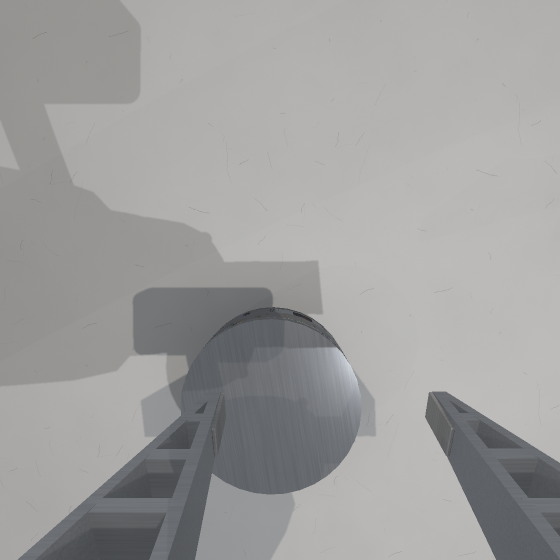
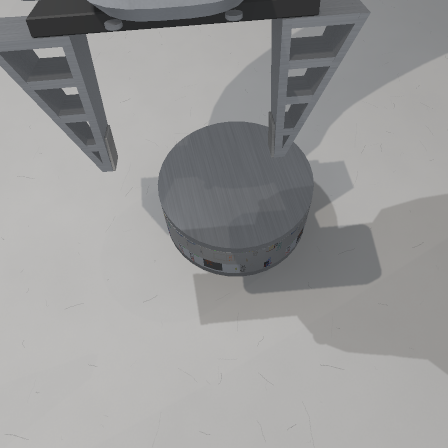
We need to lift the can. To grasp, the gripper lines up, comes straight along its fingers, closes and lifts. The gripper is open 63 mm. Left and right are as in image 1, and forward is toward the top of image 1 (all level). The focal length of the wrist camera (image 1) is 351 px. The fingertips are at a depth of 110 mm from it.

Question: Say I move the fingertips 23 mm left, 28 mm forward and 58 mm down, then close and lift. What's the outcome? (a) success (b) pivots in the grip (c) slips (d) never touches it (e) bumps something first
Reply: d

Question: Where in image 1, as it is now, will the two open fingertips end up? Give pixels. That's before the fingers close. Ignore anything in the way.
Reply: (196, 293) and (329, 292)

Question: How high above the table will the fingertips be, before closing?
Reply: 29 mm

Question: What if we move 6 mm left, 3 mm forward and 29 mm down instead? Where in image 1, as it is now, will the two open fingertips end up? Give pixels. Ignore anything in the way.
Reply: (222, 365) and (381, 365)

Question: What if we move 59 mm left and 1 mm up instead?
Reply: (38, 405) and (238, 404)

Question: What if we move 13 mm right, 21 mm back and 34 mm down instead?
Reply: (270, 419) and (422, 419)

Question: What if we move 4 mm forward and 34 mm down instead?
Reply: (239, 360) and (392, 359)

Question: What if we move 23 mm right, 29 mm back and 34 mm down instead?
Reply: (294, 438) and (446, 437)

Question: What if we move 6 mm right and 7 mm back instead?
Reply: (243, 425) and (444, 425)
